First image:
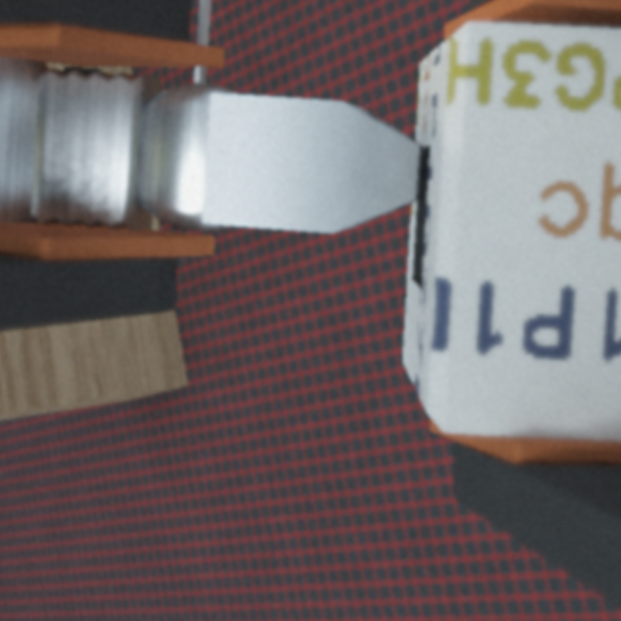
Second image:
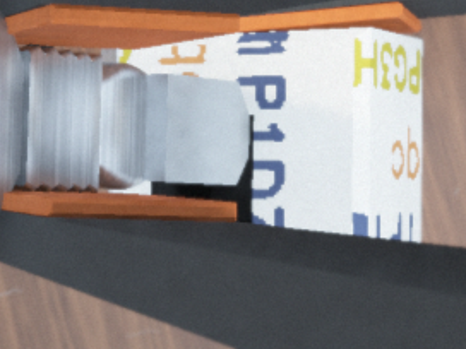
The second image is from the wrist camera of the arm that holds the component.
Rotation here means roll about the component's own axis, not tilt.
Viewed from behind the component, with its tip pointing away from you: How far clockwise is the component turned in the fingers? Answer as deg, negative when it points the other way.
0
